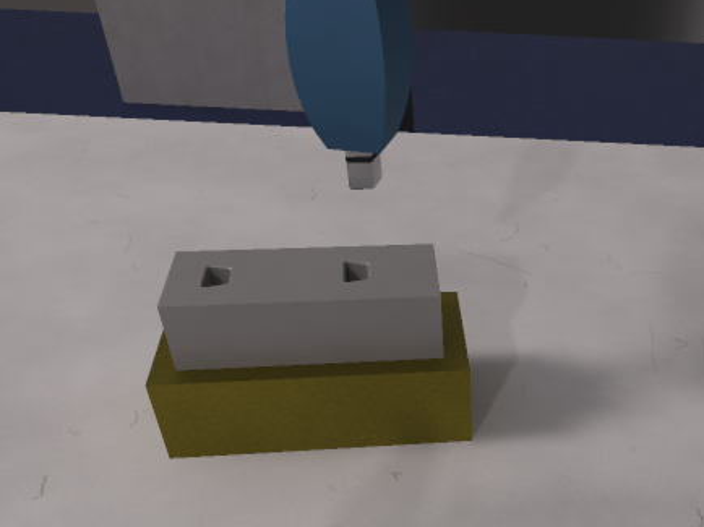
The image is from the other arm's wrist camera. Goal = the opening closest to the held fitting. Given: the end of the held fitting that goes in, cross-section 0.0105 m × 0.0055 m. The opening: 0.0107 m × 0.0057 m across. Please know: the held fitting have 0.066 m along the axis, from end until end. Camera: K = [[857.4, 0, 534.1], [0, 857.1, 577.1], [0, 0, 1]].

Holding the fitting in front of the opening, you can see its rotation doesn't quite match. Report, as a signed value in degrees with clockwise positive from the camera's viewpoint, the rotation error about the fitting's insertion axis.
+18 degrees
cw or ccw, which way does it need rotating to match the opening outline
ccw
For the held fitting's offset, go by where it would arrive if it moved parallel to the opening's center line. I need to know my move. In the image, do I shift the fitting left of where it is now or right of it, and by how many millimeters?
Left of it, 4.7 mm
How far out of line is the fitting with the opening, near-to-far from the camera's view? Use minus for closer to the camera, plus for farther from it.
+6.9 mm
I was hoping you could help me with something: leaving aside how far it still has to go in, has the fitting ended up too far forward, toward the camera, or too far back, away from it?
back
